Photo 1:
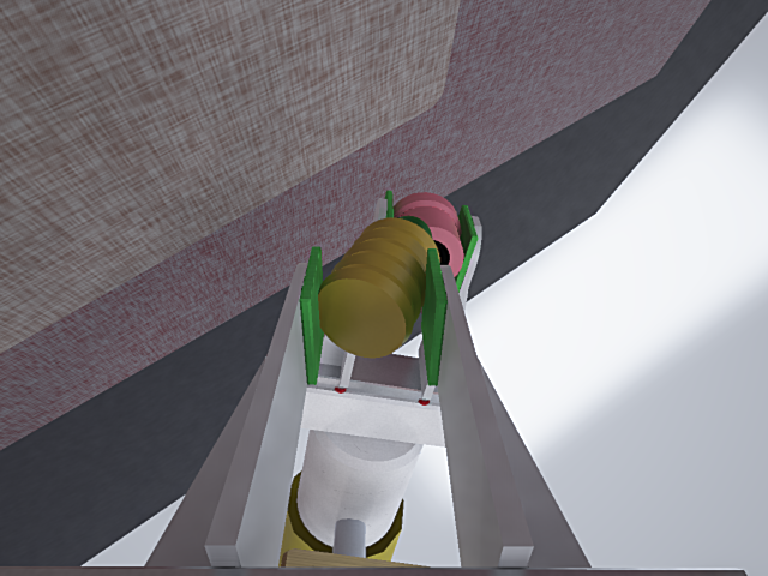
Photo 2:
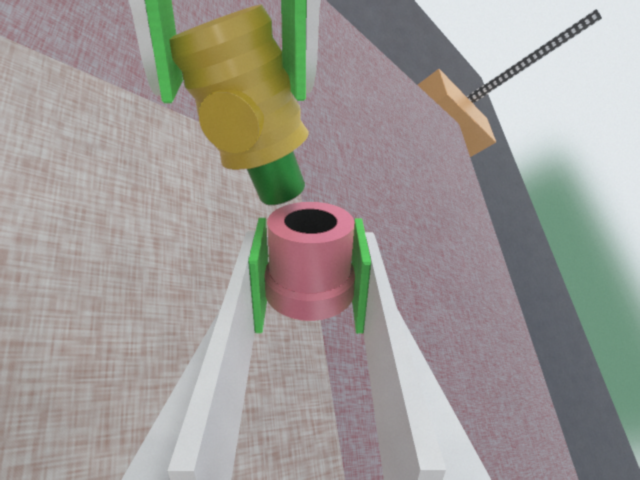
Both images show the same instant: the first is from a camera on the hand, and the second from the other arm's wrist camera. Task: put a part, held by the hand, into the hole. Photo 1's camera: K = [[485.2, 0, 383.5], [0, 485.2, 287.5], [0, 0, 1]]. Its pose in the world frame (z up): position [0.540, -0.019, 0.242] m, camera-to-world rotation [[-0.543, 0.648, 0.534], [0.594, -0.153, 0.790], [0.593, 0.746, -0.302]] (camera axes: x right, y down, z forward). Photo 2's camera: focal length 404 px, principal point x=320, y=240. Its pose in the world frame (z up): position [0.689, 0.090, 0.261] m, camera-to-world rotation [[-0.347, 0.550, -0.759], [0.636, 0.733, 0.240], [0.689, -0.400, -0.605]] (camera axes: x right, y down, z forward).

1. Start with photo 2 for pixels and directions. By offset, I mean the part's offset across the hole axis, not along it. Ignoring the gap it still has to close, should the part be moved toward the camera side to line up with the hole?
Yes

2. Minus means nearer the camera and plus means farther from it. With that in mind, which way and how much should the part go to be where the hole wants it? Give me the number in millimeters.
-9.2 mm

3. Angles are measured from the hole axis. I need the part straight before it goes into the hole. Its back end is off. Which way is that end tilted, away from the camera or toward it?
Toward the camera.

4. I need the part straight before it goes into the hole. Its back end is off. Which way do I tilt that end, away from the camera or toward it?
Away from the camera.

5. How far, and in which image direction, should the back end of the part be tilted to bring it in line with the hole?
18° to the right

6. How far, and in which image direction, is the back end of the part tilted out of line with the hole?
18° to the left

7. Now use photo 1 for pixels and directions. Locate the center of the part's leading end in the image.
x=411, y=235

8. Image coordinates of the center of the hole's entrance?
x=427, y=259

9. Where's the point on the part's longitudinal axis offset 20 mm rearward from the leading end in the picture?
x=390, y=269

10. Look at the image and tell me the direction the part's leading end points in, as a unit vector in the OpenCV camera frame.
[0.31, -0.52, 0.79]

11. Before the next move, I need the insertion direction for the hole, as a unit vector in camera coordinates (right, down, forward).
[-0.01, -0.55, 0.83]

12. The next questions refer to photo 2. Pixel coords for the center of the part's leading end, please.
x=283, y=192

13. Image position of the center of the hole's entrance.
x=310, y=220

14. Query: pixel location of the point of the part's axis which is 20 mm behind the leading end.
x=255, y=123

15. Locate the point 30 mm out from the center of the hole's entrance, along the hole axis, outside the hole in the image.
x=312, y=100

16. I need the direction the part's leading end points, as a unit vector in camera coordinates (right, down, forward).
[0.29, 0.78, 0.55]

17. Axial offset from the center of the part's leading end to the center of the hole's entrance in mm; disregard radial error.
3.7 mm

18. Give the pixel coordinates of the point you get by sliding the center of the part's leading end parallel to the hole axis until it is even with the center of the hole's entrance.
x=283, y=204

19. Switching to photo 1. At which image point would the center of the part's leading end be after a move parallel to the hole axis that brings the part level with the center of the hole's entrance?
x=410, y=229

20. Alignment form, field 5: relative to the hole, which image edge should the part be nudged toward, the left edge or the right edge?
Right edge
